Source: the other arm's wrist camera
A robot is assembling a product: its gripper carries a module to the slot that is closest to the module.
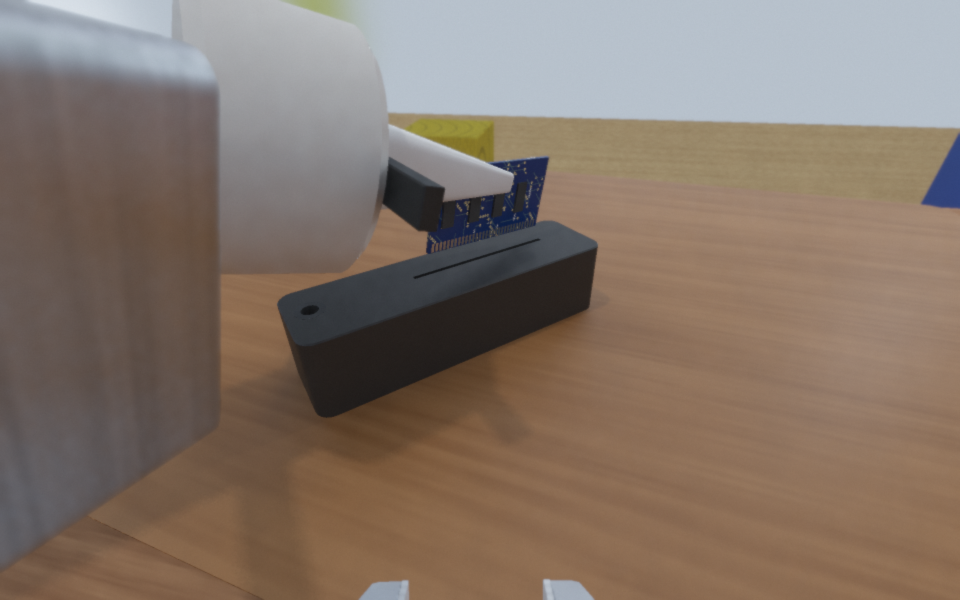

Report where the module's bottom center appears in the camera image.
(486, 237)
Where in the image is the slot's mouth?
(481, 257)
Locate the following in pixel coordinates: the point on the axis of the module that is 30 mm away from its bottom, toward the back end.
(496, 169)
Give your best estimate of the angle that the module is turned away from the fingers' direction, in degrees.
82 degrees
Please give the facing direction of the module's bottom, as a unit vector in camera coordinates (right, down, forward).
[-0.13, 0.86, 0.50]
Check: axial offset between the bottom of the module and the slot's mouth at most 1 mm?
No
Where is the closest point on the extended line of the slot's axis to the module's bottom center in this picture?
(481, 238)
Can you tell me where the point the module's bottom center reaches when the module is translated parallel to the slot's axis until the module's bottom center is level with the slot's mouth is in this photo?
(486, 256)
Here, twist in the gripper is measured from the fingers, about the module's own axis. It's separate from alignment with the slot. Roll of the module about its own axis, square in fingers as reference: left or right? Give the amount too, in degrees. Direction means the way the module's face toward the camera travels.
Right, 12 degrees
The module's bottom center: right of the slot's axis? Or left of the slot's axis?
Right
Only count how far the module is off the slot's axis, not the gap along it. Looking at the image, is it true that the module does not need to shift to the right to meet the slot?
Yes
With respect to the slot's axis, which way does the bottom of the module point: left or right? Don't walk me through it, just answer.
Left
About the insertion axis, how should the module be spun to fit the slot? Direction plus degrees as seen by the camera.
CW 12°
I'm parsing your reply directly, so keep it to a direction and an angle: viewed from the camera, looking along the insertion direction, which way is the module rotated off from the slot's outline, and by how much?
counterclockwise 12°
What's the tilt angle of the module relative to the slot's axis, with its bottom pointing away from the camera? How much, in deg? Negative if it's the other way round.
-2
